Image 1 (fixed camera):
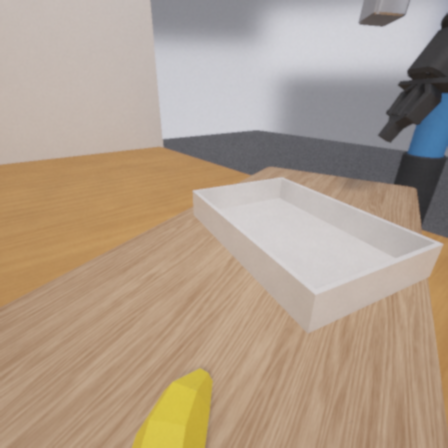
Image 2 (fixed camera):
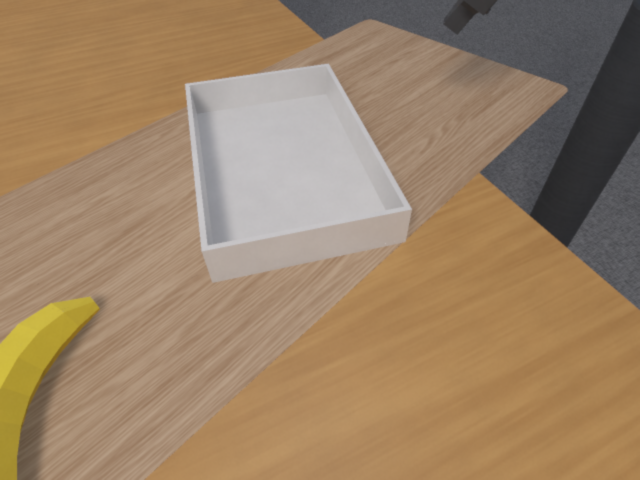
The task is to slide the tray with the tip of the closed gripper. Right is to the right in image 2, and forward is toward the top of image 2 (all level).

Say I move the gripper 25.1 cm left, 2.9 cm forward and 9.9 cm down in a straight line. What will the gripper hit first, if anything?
The tray
